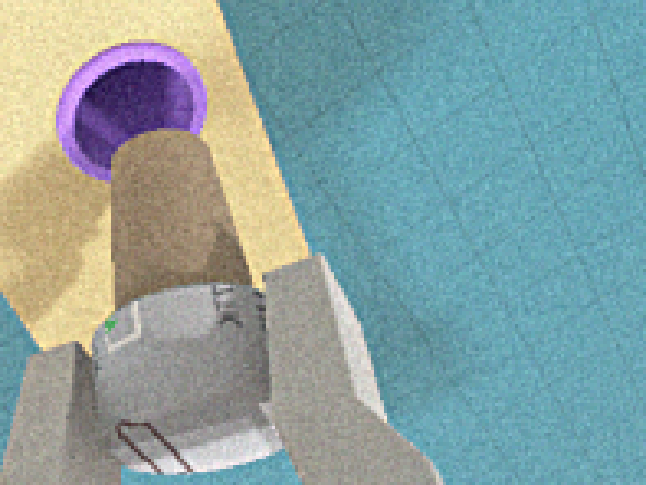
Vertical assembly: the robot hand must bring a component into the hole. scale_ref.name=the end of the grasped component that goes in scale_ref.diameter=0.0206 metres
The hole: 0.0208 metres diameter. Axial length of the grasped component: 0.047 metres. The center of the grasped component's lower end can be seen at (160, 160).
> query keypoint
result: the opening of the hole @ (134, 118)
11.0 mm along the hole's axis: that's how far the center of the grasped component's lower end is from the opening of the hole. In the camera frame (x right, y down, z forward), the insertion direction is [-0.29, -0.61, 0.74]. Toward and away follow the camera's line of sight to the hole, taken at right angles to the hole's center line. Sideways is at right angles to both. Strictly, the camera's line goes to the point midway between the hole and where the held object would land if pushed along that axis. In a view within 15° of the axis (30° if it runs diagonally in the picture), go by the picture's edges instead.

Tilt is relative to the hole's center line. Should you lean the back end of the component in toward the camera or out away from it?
toward
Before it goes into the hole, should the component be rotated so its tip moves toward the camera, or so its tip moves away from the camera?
It should be rotated so its tip moves away from the camera.
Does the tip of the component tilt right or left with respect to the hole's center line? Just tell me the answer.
right
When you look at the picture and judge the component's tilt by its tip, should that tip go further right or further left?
The tip should go further left.
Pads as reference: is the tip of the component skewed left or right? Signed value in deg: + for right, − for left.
0
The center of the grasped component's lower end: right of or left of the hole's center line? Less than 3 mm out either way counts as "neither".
neither
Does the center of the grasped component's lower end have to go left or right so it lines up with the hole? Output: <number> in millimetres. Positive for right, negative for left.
-0.2
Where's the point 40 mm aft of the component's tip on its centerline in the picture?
(200, 393)
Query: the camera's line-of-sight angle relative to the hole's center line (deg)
34°
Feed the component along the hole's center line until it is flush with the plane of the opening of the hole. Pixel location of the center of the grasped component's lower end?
(140, 126)
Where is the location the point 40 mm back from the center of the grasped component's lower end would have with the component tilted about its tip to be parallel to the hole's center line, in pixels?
(253, 320)
